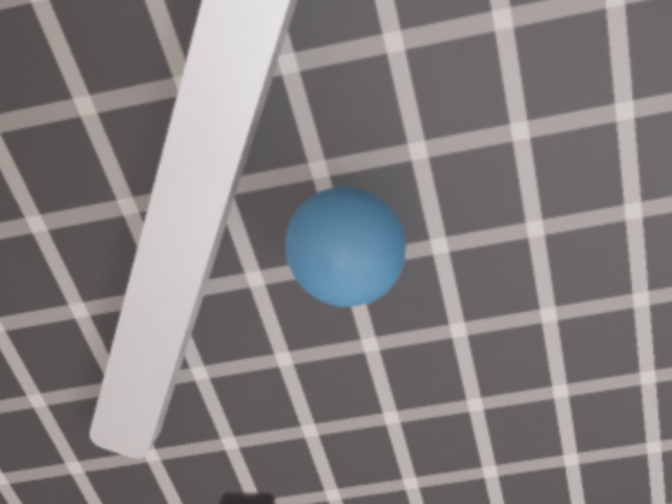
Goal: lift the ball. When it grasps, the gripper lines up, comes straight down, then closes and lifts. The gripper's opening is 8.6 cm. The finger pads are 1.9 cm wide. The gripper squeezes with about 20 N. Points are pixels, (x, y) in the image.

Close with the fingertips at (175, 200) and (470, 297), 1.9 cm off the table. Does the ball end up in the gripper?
Yes
